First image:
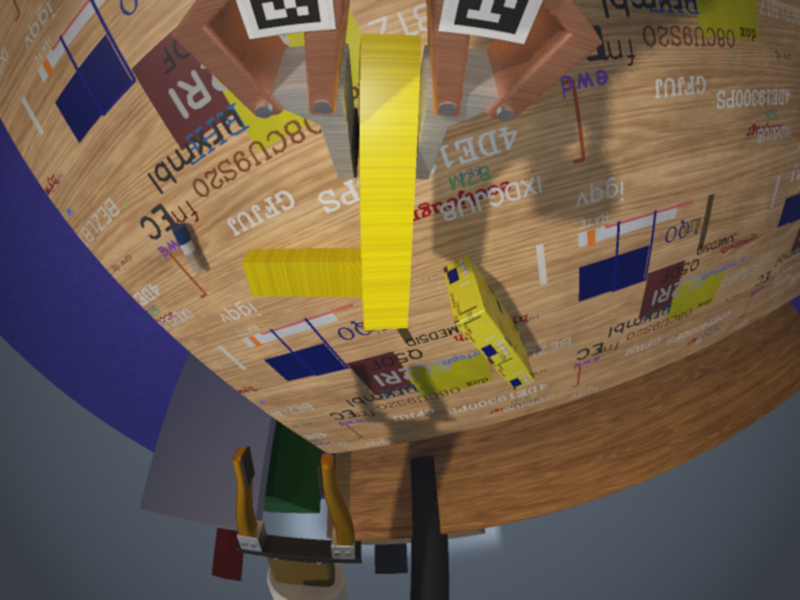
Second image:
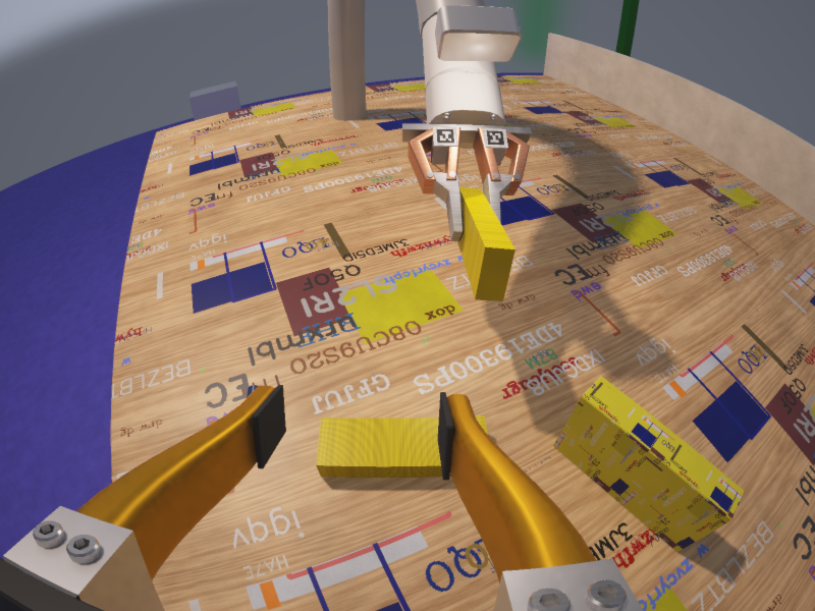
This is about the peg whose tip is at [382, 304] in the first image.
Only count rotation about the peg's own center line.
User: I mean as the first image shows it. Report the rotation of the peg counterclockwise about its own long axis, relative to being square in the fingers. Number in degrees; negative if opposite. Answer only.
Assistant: 5
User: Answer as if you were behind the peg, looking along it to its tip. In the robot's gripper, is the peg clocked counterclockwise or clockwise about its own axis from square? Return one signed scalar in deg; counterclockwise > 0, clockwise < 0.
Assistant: 5
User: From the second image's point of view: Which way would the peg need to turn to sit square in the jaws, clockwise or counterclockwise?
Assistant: Counterclockwise
